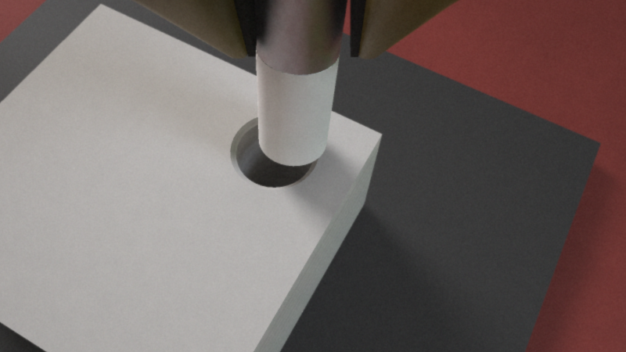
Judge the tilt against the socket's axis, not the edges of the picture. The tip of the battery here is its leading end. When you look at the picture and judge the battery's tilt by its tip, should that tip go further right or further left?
The tip should go further right.
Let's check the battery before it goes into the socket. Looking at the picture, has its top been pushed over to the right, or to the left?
Right
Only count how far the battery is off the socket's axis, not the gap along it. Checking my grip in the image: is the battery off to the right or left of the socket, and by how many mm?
Right, 4.0 mm
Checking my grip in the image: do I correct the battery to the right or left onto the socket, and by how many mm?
Left, 4.0 mm
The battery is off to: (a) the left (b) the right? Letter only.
b
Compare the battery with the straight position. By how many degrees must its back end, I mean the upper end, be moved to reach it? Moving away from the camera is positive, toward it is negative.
-8.6°
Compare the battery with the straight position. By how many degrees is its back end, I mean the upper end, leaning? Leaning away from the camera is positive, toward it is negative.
+8.6°
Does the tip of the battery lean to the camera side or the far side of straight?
It leans to the camera side, by 8.6°.
